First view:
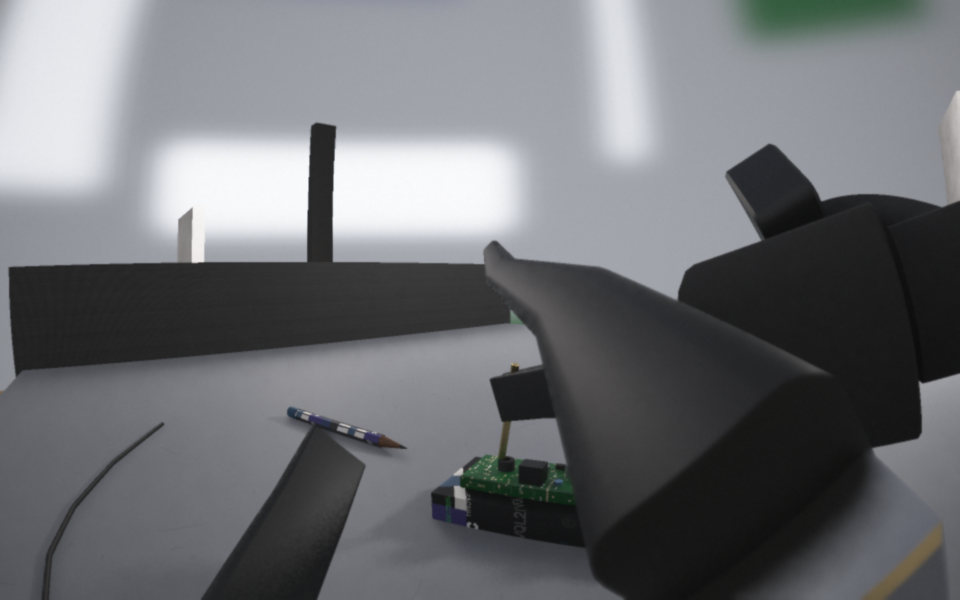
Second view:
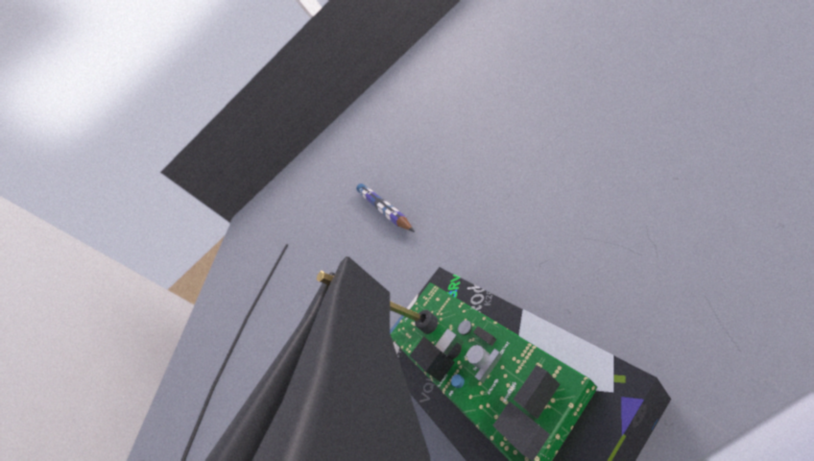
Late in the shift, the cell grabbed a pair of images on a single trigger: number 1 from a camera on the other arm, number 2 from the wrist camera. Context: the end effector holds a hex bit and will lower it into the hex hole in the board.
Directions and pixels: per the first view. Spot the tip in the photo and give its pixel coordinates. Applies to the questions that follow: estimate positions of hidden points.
[501, 457]

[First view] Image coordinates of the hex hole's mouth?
[506, 458]

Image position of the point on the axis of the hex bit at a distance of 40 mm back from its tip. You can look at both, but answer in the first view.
[513, 379]

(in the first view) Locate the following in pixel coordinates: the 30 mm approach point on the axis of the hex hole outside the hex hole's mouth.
[506, 394]

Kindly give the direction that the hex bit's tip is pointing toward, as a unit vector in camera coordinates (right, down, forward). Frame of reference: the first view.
[-0.10, 0.95, 0.29]

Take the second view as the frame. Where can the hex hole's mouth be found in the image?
[422, 318]

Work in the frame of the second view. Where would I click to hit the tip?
[417, 317]

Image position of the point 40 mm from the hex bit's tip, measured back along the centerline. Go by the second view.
[337, 283]

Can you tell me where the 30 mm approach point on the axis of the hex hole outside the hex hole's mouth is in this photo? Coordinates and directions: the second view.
[367, 273]

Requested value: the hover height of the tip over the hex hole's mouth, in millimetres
1 mm

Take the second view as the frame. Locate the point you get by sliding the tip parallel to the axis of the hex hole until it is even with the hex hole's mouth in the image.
[417, 317]

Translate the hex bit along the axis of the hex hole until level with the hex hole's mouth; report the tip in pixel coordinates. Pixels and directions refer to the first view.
[501, 458]

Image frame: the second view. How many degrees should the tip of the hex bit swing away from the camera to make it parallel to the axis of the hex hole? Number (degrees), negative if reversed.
-12

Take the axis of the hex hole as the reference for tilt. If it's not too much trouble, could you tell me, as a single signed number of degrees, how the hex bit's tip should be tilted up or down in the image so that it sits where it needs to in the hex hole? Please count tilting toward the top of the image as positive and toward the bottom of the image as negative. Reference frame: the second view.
-10°

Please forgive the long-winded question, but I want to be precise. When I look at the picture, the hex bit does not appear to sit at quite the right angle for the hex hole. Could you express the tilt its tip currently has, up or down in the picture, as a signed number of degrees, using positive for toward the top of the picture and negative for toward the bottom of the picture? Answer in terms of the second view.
+10°

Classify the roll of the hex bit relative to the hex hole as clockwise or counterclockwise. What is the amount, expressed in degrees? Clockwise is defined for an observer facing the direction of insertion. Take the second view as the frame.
Can't tell exactly from this view: probably between 49° clockwise and 16° clockwise. I'd look again from closer, or from another side.

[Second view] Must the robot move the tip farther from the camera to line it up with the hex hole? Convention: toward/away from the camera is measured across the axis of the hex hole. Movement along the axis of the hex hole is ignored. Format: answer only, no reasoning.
no

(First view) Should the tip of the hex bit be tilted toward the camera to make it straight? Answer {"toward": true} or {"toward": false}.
{"toward": true}

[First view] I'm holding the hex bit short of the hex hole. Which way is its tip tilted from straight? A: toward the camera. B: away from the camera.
B
